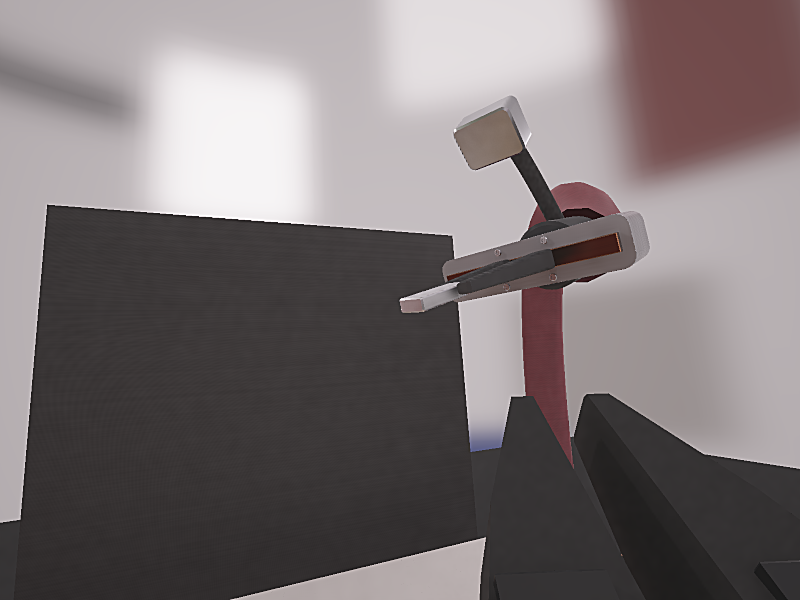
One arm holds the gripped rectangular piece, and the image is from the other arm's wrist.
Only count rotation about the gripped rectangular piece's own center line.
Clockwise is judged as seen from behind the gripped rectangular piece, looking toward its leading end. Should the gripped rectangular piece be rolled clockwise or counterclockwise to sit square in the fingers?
clockwise
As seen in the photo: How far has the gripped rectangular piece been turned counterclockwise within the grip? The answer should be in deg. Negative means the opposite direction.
-6
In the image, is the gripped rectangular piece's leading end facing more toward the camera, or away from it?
toward
